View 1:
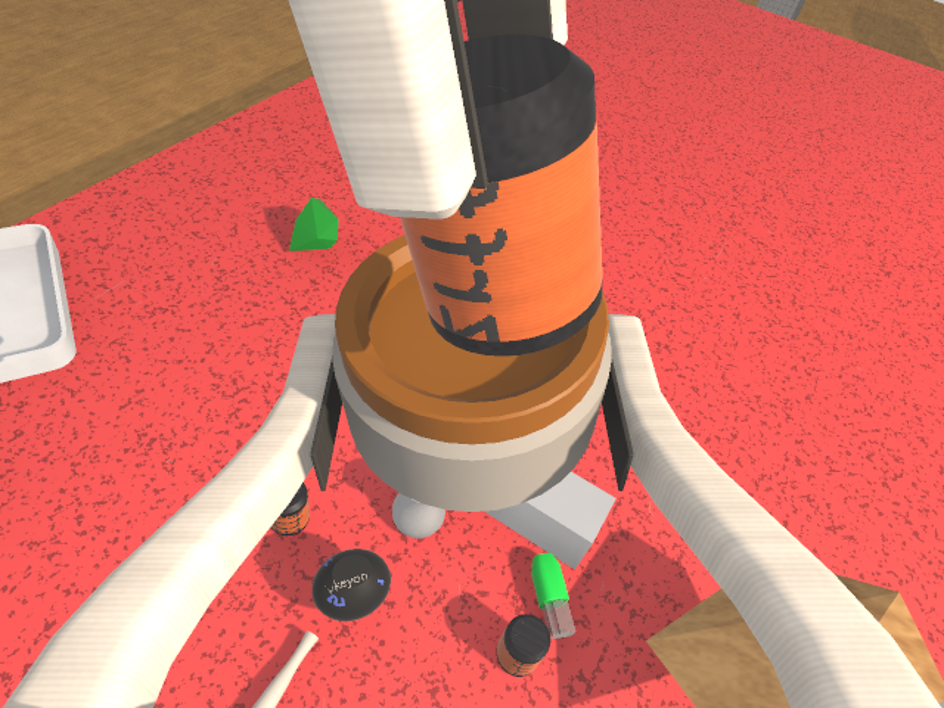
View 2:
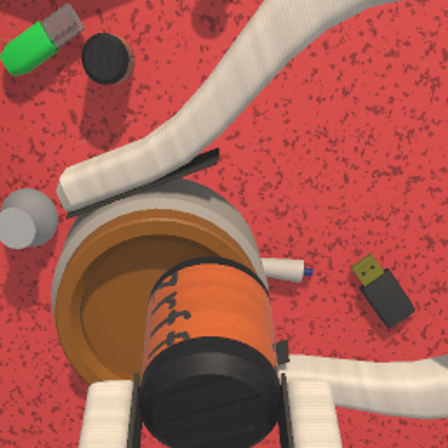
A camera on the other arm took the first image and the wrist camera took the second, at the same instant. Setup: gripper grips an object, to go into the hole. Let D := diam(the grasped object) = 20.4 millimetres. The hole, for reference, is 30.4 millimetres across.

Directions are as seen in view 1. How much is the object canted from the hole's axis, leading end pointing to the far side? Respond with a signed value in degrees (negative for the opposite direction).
-6
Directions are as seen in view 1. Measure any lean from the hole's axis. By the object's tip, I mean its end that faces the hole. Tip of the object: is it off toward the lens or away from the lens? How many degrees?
Toward the lens, 6°
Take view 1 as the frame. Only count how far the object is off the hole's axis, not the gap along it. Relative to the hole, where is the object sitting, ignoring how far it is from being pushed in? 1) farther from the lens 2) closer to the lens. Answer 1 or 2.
2
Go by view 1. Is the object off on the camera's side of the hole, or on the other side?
the camera's side
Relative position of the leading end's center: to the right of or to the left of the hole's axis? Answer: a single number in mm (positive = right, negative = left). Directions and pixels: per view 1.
5.7
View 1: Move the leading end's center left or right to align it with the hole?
Left
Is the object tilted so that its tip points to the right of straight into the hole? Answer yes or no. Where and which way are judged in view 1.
yes
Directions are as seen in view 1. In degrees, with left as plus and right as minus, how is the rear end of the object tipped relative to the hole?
+10°
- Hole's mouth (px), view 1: (471, 306)
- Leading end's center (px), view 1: (515, 307)
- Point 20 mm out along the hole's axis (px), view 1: (471, 190)
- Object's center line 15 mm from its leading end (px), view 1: (497, 196)
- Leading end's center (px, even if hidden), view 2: (209, 303)
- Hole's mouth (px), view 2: (161, 322)
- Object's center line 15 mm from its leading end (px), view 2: (209, 359)
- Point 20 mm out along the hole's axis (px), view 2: (160, 374)
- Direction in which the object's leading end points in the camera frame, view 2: [-0.01, -0.69, 0.72]
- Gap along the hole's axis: 11.5 mm
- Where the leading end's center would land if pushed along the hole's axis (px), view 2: (206, 277)
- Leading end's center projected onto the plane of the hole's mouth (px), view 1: (511, 367)
